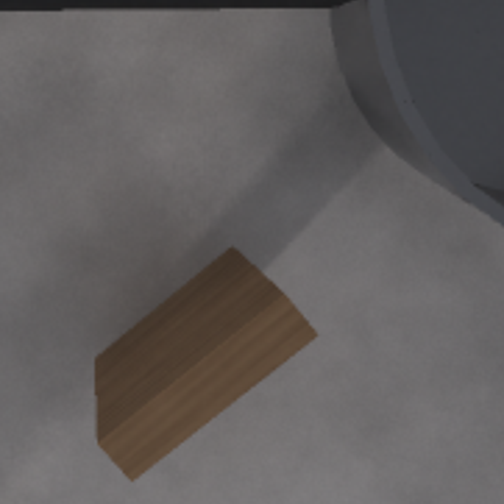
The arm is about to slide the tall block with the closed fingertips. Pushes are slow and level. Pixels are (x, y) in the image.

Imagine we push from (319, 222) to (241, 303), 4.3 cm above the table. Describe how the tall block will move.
It slides along with almost no turn.
